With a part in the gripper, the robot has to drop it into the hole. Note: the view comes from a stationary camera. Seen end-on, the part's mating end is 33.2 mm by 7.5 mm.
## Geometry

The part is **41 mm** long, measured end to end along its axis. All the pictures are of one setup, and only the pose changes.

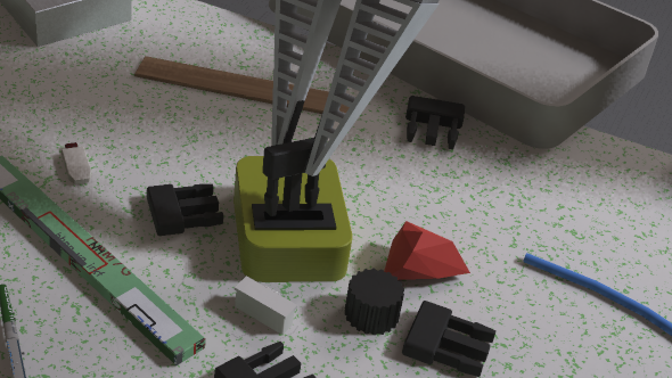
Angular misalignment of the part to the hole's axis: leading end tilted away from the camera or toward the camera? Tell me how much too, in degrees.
11 degrees toward

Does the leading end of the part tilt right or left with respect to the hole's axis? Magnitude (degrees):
1 degree right

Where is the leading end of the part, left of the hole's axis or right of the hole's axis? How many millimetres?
2.2 mm left
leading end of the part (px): [290, 208]
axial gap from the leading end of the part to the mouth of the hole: 2.6 mm

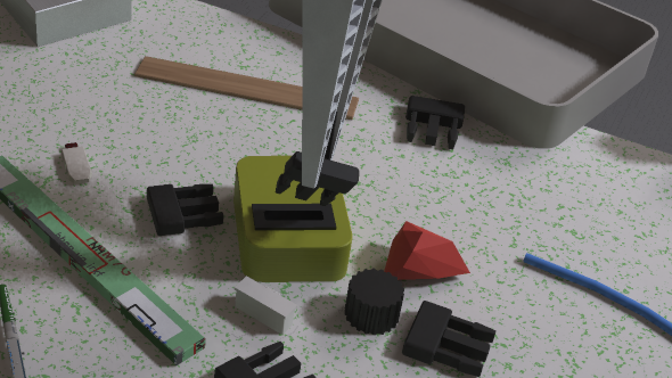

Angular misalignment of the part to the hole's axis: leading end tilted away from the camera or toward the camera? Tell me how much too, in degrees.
26 degrees away

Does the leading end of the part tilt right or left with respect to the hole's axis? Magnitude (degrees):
17 degrees left

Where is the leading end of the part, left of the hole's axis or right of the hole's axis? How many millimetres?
2.6 mm right
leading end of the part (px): [301, 193]
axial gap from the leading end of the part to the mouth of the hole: 15.7 mm

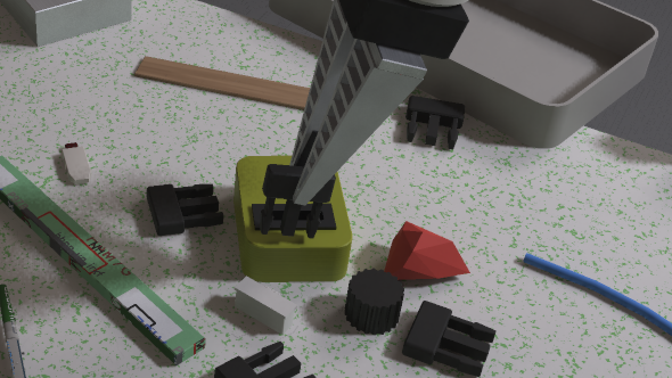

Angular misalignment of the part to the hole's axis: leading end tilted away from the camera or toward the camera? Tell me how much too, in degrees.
10 degrees toward

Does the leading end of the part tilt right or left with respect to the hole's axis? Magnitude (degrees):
6 degrees left

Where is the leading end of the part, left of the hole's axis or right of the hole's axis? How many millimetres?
2.8 mm left
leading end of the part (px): [286, 232]
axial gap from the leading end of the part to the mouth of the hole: 3.8 mm

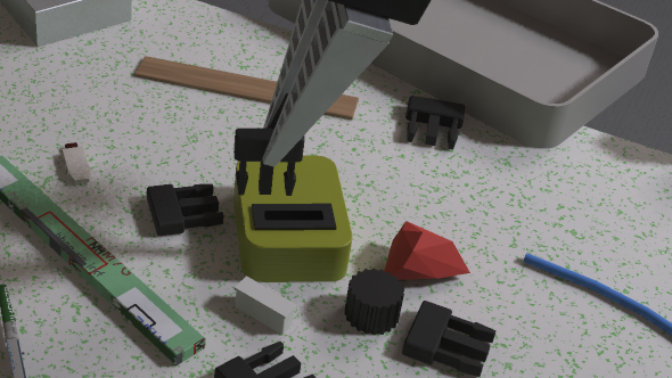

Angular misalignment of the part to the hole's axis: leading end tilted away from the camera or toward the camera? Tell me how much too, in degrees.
1 degree toward

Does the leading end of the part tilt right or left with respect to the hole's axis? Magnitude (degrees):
0 degrees

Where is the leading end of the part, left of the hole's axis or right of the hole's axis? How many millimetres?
17.7 mm left
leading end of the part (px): [264, 191]
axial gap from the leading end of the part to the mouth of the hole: 19.9 mm

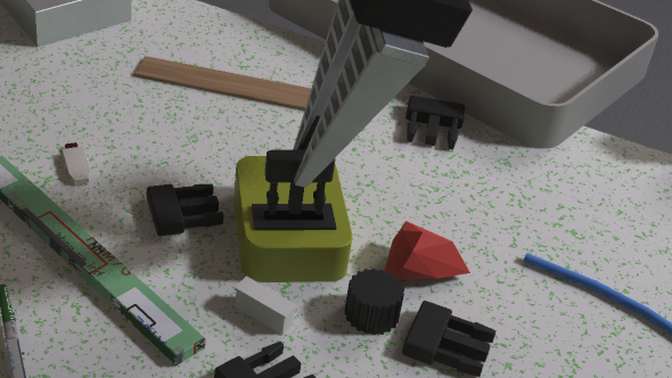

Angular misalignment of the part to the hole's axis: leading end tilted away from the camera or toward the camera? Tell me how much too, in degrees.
0 degrees

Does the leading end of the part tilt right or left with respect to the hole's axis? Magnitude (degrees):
0 degrees

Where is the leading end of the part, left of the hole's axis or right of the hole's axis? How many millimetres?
0.0 mm
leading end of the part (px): [294, 210]
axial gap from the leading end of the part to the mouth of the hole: 3.9 mm

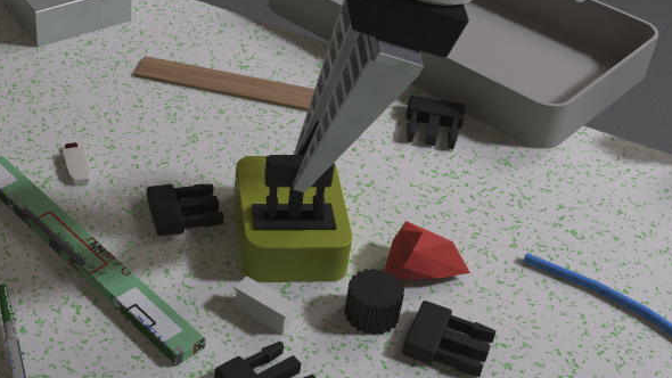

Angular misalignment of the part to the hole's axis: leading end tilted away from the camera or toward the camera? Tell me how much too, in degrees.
0 degrees

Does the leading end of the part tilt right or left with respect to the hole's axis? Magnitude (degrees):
0 degrees

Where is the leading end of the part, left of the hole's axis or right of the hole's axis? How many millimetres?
0.0 mm
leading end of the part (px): [293, 214]
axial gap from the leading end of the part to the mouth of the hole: 0.2 mm

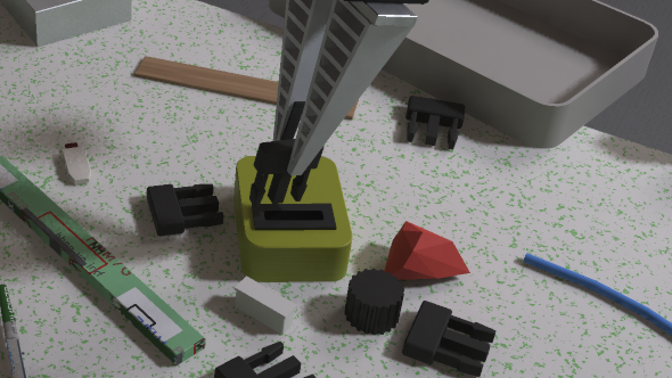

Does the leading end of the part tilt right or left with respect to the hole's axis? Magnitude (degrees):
9 degrees left

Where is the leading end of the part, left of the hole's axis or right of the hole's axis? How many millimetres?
11.5 mm left
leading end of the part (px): [274, 199]
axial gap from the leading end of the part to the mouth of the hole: 10.4 mm

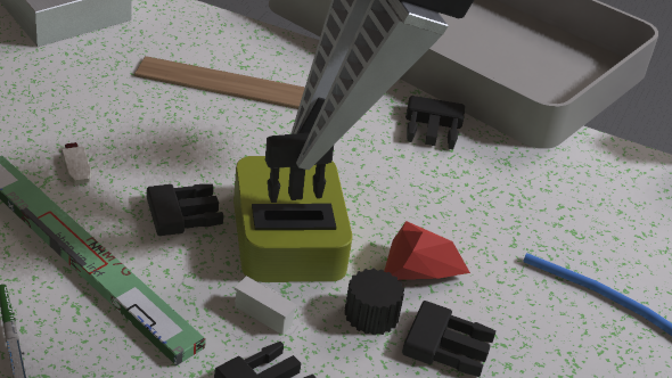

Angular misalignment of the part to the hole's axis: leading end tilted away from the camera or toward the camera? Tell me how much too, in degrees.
4 degrees toward

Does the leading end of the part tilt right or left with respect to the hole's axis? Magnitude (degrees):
1 degree right
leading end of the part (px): [295, 196]
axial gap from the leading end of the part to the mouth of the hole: 7.6 mm
